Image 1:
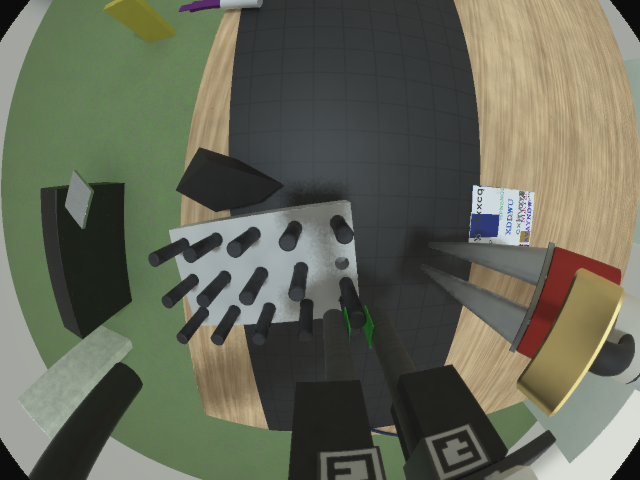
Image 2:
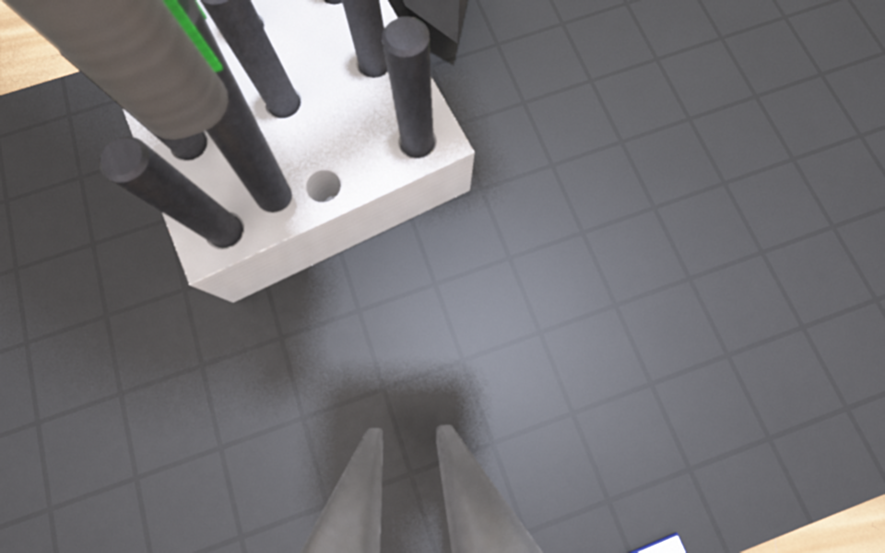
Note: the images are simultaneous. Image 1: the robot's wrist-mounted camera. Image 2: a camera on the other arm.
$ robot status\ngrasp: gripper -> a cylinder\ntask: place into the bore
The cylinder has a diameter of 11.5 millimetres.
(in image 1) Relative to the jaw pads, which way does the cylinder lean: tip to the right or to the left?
right

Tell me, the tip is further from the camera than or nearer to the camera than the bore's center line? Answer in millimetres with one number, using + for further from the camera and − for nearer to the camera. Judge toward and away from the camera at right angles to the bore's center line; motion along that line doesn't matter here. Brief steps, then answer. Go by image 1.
Image 1: tip at (345, 282), bore at (342, 263)
Image 2: tip at (274, 197), bore at (322, 185)
Let g be the gap along the axis, d the offset away from image 1's camera, and s the offset to the right in image 1
s ≈ -1.9 mm
In image 1 it looks 16.6 mm out along the axis: 0.34 g + 0.94 d + 0.01 s = 16.6
In image 2 it looks 3.8 mm out along the axis: 0.48 g - 0.08 d - 0.87 s = 3.8
Solving: g = 7.0 mm, d = 15.1 mm
Answer: 15.1

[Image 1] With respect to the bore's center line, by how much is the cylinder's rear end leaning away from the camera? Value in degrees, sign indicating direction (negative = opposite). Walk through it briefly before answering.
If it were straight, the cylinder would be seen about 25° from end-on
It's seen about 19° from end-on
Its rear end leans 25 - 19 = 6° nearer to the camera, so its tip points further from the camera
Answer: -6
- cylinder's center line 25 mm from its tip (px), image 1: (348, 293)
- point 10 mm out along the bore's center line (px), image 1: (343, 267)
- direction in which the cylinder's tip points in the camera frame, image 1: [0.01, -0.13, 0.99]
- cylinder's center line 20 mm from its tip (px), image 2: (255, 164)
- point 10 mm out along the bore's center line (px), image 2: (314, 171)
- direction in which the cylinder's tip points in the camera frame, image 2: [-0.06, 0.29, 0.96]
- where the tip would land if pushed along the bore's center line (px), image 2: (282, 206)
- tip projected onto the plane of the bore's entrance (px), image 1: (344, 279)

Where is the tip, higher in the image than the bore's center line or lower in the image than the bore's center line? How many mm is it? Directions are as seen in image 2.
7.6 mm lower

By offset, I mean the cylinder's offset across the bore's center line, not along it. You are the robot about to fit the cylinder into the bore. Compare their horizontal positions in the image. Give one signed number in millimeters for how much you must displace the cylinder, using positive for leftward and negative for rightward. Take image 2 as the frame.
-13.1 mm

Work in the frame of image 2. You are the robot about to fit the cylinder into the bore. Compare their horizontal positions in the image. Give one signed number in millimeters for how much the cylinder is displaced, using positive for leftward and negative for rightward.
+13.1 mm

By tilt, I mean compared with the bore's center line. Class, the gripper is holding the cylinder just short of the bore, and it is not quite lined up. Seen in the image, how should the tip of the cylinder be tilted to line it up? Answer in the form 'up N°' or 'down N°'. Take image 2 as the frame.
up 3°

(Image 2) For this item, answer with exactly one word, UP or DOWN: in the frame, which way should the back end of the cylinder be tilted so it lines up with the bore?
DOWN
